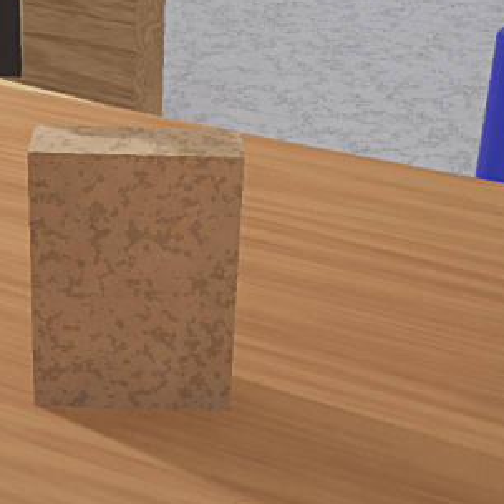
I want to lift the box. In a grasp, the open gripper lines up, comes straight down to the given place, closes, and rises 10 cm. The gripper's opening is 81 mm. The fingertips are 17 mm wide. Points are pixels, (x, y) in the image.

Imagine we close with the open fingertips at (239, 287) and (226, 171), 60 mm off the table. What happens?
It's held firmly, and lifts cleanly.
